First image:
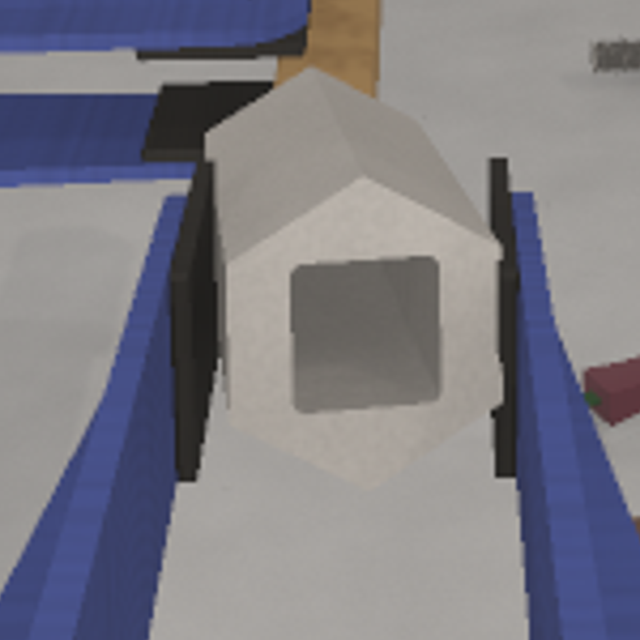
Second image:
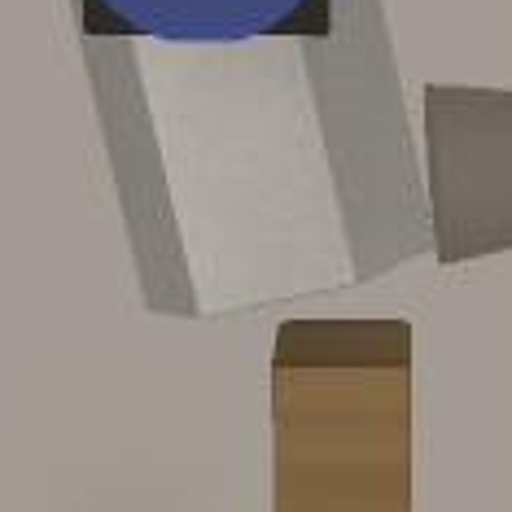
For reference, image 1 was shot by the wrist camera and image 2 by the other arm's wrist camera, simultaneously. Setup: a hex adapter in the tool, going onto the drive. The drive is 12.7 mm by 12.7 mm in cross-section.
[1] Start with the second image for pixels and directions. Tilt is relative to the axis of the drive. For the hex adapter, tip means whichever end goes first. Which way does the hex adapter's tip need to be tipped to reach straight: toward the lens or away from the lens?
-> Away from the lens, by 9°.

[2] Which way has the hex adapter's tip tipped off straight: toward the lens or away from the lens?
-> Toward the lens, by 9°.

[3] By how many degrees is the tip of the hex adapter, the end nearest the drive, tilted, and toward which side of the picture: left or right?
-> 13° to the right

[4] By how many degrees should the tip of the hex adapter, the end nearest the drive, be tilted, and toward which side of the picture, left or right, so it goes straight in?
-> 13° to the left
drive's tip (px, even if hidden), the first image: (317, 197)
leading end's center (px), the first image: (313, 187)
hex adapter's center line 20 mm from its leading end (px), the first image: (331, 237)
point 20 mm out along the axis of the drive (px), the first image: (308, 289)
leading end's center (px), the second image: (291, 279)
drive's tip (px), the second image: (343, 343)
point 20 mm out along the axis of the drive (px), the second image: (341, 135)
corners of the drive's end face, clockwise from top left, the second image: (279, 320), (410, 320), (411, 367), (270, 367)
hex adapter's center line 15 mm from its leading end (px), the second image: (253, 122)
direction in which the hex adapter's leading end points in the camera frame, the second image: [0.23, 0.97, 0.10]
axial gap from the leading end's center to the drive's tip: 6 mm
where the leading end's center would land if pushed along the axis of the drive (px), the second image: (292, 343)
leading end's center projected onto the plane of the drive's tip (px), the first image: (316, 161)
